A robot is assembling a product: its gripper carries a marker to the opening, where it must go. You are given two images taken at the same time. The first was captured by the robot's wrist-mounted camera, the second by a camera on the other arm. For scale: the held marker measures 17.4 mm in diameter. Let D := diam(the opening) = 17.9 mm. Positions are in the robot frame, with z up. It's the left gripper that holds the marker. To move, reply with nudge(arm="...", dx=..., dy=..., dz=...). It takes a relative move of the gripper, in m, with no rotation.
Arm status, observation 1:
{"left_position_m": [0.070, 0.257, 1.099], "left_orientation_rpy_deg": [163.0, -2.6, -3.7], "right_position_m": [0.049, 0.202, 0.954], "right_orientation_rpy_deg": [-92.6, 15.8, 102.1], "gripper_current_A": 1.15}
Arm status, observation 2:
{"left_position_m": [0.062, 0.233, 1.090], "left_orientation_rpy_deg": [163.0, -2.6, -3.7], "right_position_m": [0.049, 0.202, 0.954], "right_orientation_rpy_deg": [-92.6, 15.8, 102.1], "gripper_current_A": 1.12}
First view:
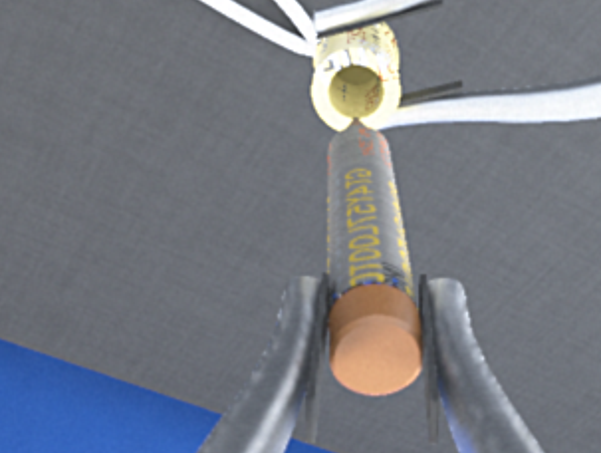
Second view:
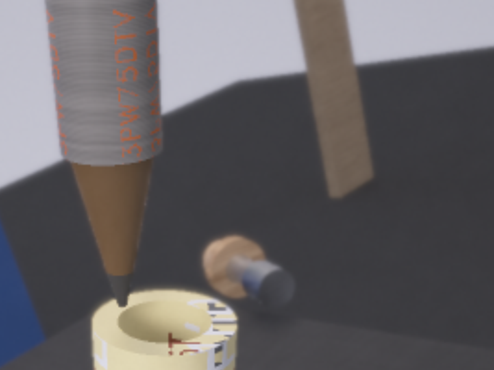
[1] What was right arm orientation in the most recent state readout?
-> [-92.6, 15.8, 102.1]
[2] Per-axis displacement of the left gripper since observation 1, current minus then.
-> [-0.008, -0.024, -0.009]
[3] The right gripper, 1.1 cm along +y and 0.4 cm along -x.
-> nudge(arm="right", dx=-0.004, dy=0.011, dz=0.000)
